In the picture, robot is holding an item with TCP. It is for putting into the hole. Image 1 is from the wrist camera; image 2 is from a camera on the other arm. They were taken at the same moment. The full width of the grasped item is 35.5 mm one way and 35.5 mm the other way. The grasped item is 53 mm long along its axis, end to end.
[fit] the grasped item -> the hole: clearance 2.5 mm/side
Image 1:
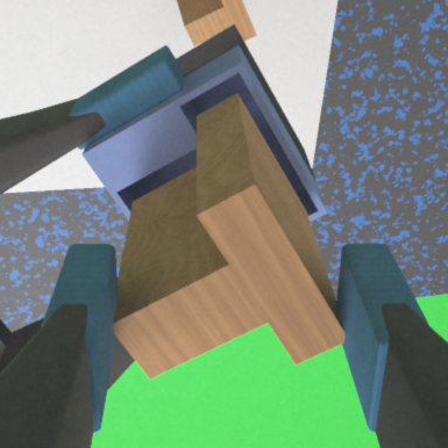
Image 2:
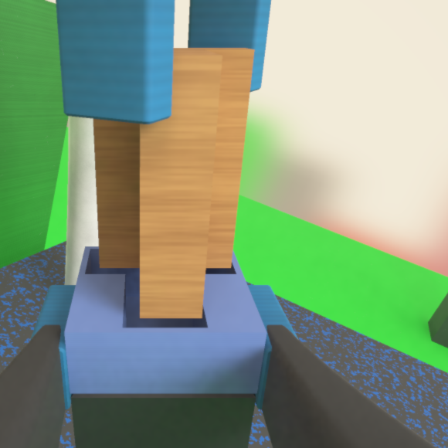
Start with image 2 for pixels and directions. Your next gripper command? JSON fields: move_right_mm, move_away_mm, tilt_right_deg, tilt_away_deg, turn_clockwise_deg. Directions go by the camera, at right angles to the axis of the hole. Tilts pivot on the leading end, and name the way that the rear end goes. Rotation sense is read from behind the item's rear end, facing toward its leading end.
{"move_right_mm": -1.3, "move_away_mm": 0.0, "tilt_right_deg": 0, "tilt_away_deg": -1, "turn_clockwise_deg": 0}
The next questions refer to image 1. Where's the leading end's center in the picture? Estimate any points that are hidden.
(209, 190)
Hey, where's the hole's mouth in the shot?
(206, 184)
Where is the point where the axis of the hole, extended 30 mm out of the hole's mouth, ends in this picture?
(207, 242)
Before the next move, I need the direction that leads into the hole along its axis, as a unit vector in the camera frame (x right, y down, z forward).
[0.01, -0.44, 0.90]
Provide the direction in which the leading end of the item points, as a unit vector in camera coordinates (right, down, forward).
[0.00, -0.44, 0.90]
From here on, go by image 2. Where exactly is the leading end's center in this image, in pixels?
(166, 280)
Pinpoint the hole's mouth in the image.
(161, 282)
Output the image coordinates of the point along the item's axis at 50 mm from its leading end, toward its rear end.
(173, 66)
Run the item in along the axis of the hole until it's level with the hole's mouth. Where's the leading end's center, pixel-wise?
(166, 282)
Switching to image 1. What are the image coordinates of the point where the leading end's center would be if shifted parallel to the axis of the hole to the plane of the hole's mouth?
(209, 188)
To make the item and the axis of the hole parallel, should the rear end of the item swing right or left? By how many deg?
Left, 1°
